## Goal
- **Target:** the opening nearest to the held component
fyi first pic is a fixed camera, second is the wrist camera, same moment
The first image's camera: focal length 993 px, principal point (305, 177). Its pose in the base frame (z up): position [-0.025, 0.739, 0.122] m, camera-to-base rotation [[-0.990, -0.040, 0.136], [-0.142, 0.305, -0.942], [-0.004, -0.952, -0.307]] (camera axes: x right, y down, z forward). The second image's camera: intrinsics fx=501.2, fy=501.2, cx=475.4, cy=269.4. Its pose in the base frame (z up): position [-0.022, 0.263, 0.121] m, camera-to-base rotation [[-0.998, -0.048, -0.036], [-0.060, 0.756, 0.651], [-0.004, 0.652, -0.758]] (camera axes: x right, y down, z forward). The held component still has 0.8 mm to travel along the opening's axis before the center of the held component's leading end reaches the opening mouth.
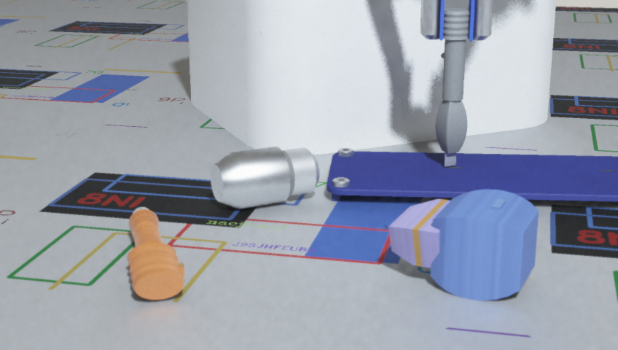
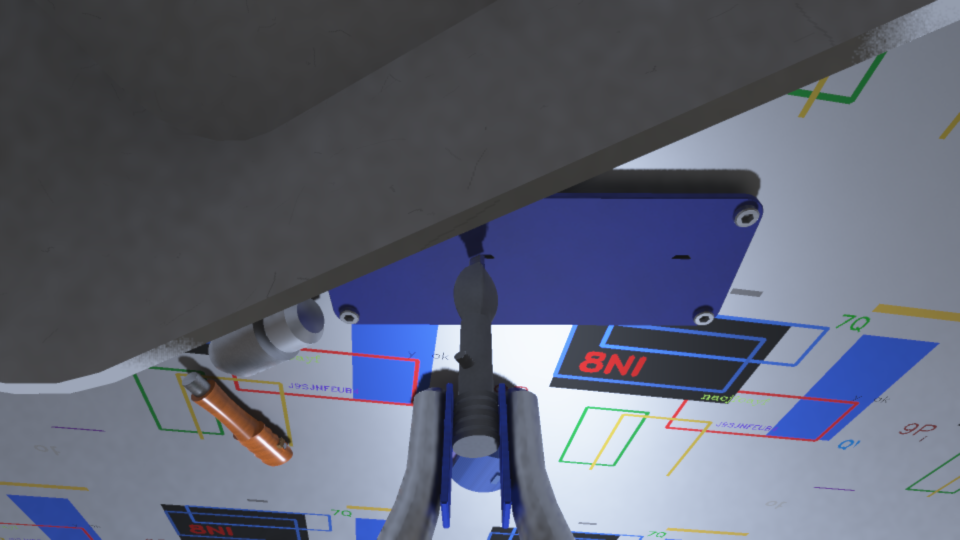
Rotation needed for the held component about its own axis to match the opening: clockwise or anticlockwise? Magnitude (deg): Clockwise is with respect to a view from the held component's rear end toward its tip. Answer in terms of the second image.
29° clockwise

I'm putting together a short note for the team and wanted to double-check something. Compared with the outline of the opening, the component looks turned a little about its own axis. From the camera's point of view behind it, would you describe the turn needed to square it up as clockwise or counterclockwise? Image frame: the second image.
Clockwise

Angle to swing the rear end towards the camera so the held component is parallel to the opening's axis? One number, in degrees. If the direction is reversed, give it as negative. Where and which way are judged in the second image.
0

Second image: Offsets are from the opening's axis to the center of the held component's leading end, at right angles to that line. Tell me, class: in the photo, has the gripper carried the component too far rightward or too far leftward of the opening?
It has carried it too far leftward.

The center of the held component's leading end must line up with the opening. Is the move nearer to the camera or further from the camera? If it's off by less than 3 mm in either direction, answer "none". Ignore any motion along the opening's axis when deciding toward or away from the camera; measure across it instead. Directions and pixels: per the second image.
none

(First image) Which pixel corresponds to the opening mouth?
(456, 167)

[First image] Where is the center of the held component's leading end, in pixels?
(449, 165)

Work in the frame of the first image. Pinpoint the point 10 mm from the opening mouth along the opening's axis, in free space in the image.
(457, 143)

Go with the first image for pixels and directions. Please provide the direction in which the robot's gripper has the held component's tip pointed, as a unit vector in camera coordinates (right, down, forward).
[0.00, 0.95, 0.31]

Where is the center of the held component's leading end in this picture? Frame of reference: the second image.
(475, 257)

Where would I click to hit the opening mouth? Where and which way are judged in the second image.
(484, 256)

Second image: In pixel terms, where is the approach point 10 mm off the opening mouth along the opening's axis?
(485, 278)

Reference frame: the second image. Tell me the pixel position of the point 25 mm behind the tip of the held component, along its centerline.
(475, 318)

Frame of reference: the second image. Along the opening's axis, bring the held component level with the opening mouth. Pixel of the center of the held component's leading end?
(475, 255)

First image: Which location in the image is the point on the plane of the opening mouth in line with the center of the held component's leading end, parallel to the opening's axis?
(449, 167)
